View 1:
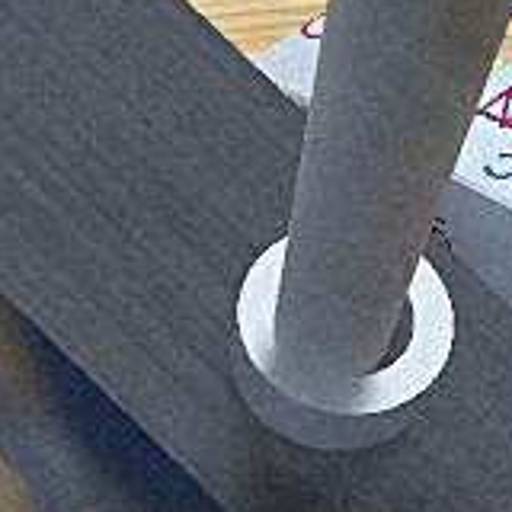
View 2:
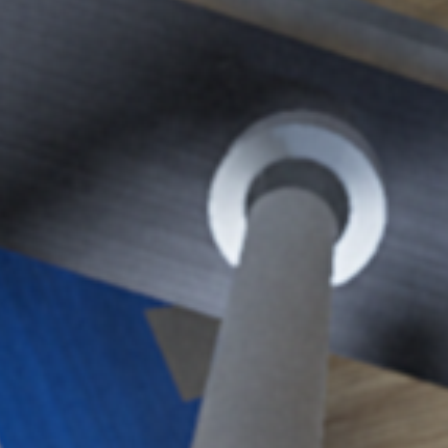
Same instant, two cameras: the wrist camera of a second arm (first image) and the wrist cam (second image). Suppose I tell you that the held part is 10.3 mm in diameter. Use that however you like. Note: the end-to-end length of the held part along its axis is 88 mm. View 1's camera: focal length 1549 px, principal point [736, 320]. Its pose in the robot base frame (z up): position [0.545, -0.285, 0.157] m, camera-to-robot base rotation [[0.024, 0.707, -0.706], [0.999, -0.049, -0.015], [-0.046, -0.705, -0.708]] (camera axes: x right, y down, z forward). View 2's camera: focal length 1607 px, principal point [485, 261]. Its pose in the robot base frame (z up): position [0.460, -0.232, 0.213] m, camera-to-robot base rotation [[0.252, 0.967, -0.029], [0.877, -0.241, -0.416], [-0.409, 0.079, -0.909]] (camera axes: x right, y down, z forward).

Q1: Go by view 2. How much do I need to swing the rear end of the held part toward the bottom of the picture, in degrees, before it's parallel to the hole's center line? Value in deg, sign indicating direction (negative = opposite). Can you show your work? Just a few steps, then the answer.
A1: Tip at [291, 231]
30 mm back along its center line: [274, 341]
If it were straight, that would be at [268, 310]
The difference has a component of 32.4 px toward the bottom of the picture
At about 10.21 px/mm, that's 32.4 / 10.21 = 3.2 mm
Its rear end leans asin(3.2 / 30) = 6° that way, so its tip points toward the top of the picture
Final answer: -6
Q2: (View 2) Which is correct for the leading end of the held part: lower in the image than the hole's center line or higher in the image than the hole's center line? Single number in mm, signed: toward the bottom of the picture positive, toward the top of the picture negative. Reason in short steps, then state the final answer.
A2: Tip at [291, 231], hole at [297, 209]
Gap along the axis ≈ 1.1 mm
Pushed straight in, it lands at [292, 229]
Its miss has a component of 19.5 px toward the bottom of the picture
Scale that way ≈ 8.69 px/mm
Offset = 19.5 / 8.69 = 2.2 mm
Final answer: 2.2
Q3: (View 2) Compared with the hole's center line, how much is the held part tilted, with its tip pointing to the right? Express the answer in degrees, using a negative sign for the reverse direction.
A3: -1
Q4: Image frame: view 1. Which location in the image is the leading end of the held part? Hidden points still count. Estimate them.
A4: [332, 327]
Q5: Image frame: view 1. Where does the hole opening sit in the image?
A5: [348, 316]
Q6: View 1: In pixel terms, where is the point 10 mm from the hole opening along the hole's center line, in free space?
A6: [364, 266]
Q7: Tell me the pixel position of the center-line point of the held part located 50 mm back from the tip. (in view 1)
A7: [406, 53]
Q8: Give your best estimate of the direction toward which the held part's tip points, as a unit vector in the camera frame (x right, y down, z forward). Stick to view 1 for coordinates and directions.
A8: [-0.32, 0.34, 0.88]
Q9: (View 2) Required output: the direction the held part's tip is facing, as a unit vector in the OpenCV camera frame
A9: [-0.06, -0.36, 0.93]
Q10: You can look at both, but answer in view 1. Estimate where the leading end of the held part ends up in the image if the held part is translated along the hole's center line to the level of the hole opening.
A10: [330, 333]
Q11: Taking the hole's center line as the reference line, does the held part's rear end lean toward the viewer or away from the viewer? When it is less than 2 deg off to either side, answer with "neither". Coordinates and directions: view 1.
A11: Toward
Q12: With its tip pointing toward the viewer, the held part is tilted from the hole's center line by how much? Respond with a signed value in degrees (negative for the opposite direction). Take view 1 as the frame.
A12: -6
